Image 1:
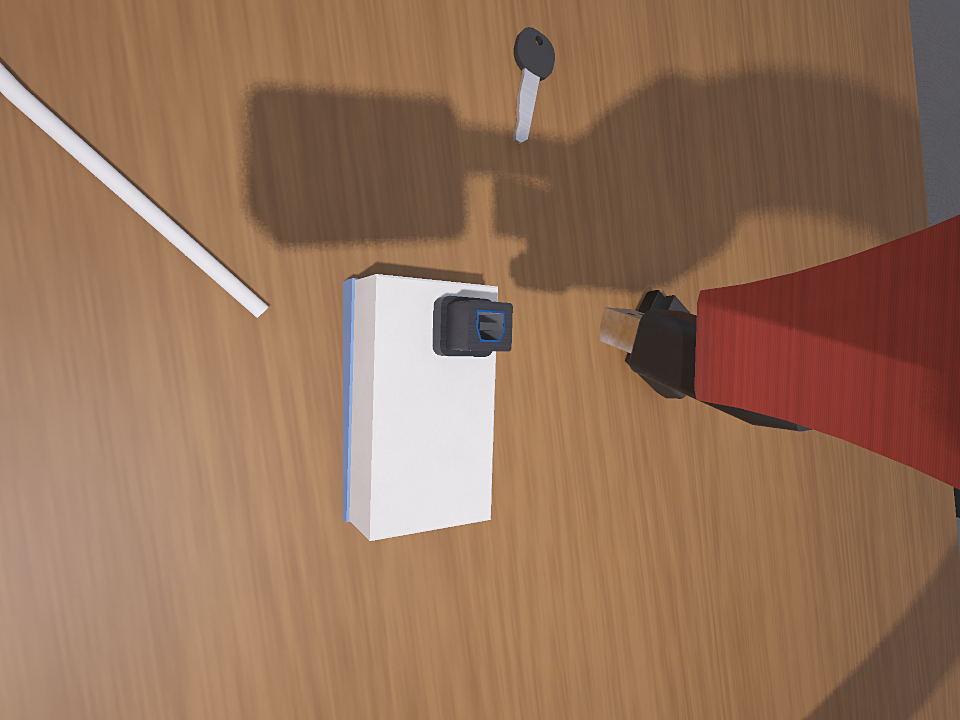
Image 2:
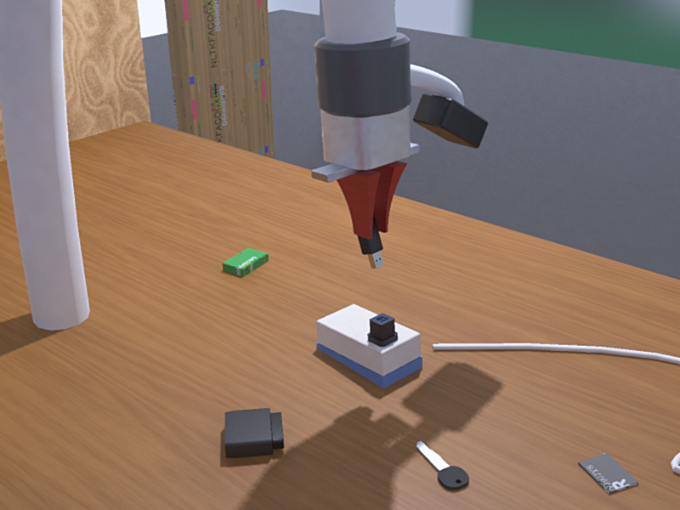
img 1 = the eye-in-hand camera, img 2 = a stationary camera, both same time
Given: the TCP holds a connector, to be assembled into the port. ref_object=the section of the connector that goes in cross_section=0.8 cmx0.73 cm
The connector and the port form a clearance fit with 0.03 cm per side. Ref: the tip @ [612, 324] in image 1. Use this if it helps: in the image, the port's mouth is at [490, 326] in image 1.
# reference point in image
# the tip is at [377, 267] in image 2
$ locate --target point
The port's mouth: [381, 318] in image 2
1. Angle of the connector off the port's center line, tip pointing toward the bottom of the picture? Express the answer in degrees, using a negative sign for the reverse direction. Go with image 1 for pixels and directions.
-16.4
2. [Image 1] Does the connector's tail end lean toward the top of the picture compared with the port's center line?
no
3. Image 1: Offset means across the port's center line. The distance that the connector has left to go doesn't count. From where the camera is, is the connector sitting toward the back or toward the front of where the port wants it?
back
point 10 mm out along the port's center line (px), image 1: [510, 325]
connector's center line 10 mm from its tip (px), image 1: [648, 337]
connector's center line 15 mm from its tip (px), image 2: [371, 248]
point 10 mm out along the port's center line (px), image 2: [381, 307]
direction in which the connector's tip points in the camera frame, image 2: [0.26, 0.95, 0.19]
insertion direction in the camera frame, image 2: [0.06, 0.92, 0.39]
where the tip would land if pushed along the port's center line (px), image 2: [379, 320]
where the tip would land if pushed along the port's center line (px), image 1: [498, 327]
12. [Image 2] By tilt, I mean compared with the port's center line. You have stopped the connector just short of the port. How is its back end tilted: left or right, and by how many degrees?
Left, 12.3°
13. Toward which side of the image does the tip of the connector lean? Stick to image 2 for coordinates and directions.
Right
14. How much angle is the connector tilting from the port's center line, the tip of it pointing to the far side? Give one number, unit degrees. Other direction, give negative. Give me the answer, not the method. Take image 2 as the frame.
-11.0
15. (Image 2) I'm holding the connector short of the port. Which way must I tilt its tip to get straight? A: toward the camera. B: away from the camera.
B
